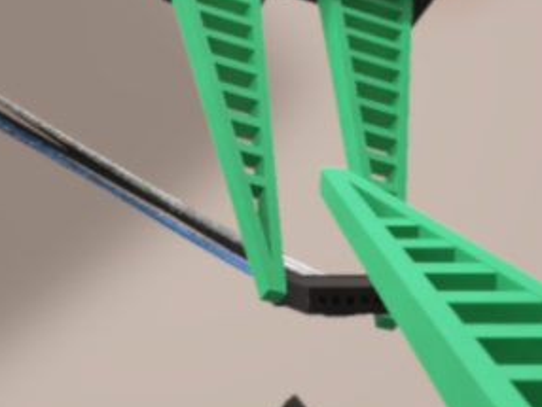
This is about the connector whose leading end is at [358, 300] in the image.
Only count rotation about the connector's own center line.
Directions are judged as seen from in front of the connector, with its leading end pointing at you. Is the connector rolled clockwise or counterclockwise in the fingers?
Counterclockwise
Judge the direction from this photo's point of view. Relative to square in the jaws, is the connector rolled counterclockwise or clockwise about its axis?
Counterclockwise
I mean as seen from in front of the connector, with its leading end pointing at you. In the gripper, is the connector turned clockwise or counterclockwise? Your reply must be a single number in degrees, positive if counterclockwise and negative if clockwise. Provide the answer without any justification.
12.7
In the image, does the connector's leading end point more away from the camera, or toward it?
Toward
